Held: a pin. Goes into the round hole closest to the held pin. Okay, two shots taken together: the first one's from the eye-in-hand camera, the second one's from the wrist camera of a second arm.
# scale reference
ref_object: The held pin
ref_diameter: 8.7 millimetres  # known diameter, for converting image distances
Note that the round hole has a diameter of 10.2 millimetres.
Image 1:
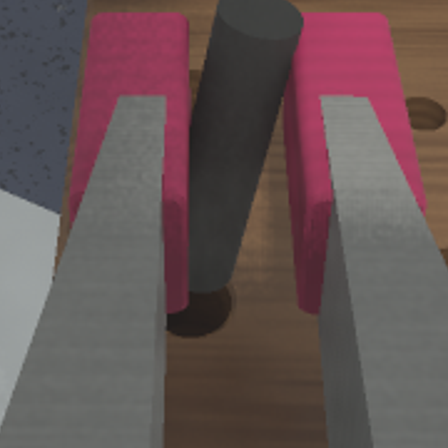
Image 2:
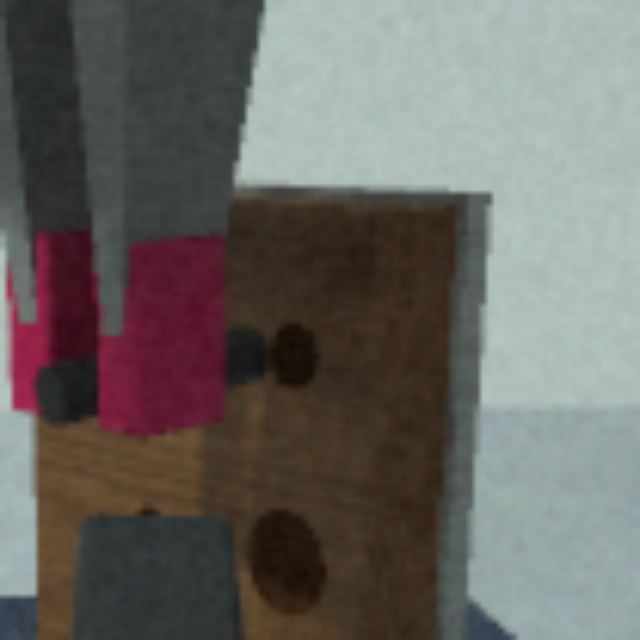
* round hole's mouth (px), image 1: (190, 299)
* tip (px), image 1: (196, 264)
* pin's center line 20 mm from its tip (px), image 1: (229, 133)
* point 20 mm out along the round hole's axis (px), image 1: (192, 189)
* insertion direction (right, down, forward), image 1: [0.01, 0.75, 0.66]
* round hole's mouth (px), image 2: (291, 355)
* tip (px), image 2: (252, 353)
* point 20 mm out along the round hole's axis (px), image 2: (197, 367)
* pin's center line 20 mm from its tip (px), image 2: (141, 377)
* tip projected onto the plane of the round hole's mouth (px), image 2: (289, 349)
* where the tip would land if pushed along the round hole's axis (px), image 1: (195, 305)
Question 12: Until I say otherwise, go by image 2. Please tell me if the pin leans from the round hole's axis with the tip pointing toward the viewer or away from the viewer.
toward
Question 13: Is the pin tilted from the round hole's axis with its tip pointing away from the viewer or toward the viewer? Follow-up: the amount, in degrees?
10° toward
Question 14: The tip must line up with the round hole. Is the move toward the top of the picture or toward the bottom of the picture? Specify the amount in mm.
1 mm down
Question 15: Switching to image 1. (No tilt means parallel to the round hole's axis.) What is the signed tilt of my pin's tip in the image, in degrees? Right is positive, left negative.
-9°
